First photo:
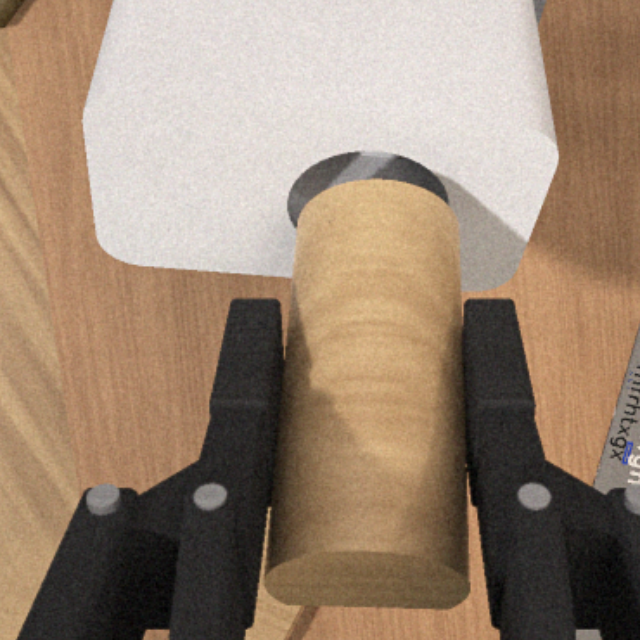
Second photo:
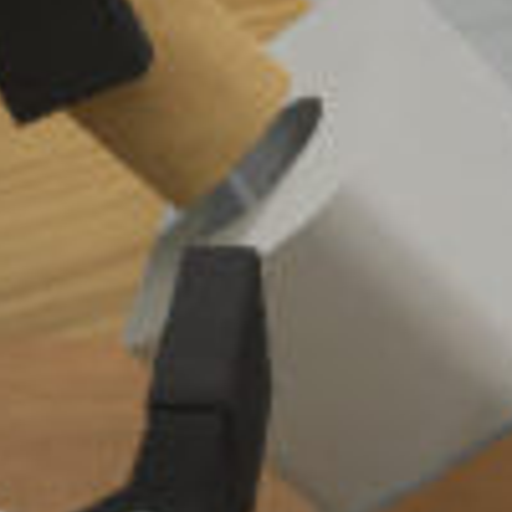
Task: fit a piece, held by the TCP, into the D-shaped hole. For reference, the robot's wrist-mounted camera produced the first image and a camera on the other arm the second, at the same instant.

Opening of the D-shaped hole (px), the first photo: (368, 208)
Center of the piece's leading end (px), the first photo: (378, 232)
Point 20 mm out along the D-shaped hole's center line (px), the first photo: (367, 283)
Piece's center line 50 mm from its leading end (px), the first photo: (371, 455)
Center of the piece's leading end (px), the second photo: (225, 143)
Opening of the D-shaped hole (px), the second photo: (252, 167)
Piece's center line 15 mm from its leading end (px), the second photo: (162, 86)
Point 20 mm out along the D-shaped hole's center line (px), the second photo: (173, 90)
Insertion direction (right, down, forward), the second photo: [0.65, 0.66, 0.37]
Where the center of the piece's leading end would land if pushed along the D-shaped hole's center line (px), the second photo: (254, 170)
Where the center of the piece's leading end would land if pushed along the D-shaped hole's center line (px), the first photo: (378, 206)

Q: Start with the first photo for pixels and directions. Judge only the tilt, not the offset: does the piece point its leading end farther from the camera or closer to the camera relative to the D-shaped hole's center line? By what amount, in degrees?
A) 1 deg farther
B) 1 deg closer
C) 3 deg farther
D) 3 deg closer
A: D

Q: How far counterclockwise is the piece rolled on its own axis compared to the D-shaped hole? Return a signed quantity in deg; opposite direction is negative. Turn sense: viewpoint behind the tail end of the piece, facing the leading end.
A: 7

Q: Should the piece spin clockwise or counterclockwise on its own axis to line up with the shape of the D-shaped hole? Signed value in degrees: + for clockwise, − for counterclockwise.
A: 7

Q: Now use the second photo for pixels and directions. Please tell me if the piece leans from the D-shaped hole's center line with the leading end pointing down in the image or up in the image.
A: Up
